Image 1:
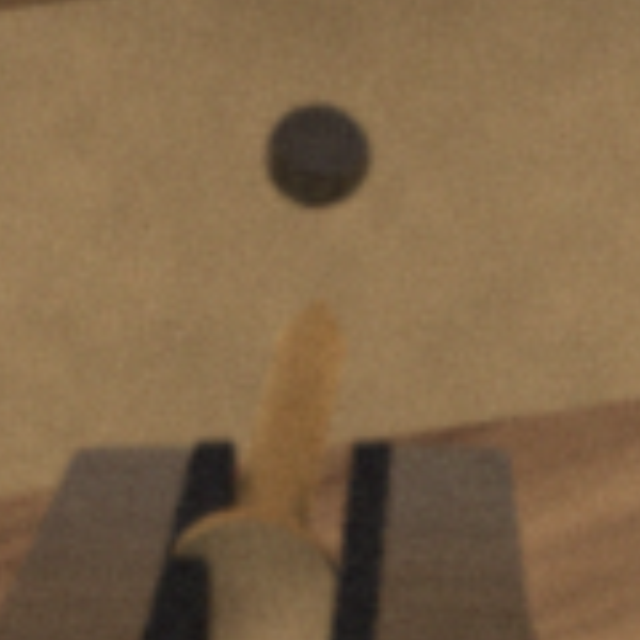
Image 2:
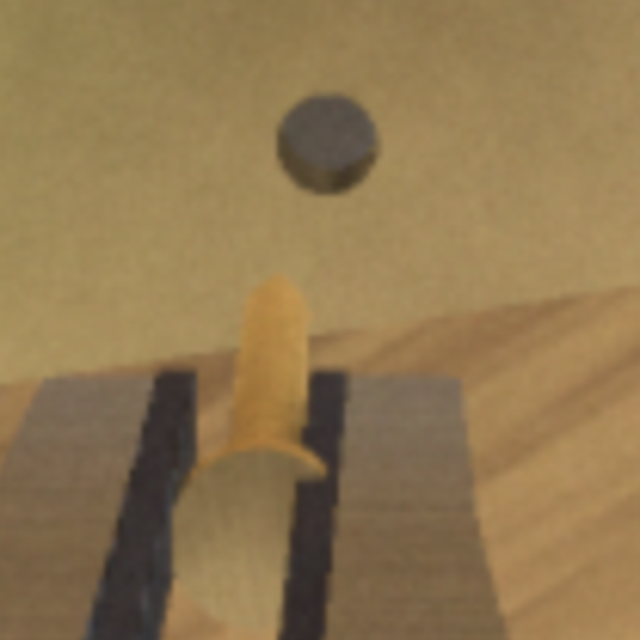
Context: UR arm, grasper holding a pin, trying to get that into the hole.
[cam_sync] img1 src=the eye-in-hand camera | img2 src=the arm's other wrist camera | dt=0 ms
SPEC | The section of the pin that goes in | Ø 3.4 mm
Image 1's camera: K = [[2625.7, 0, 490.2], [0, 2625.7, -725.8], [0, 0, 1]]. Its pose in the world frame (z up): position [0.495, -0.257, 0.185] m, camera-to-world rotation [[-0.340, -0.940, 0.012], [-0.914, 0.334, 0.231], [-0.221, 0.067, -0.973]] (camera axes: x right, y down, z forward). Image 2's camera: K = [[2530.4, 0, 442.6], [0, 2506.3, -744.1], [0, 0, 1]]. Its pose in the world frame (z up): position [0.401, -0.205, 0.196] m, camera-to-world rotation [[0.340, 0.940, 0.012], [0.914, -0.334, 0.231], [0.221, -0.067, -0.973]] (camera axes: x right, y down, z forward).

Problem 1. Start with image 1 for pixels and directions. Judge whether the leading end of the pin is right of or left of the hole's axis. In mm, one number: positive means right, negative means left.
1.5
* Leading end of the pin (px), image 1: [321, 302]
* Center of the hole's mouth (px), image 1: [317, 156]
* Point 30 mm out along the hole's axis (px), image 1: [275, 388]
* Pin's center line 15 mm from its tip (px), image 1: [288, 442]
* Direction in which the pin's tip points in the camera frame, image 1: [0.04, -0.03, 1.00]
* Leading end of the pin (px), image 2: [279, 277]
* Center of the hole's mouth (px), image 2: [327, 144]
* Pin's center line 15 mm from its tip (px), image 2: [269, 396]
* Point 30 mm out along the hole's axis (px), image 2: [300, 336]
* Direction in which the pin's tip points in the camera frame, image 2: [-0.04, 0.03, 1.00]
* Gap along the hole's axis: 21.2 mm
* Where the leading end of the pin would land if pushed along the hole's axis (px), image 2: [301, 150]
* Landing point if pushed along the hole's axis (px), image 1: [344, 150]
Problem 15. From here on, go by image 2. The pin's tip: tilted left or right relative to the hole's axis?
Left
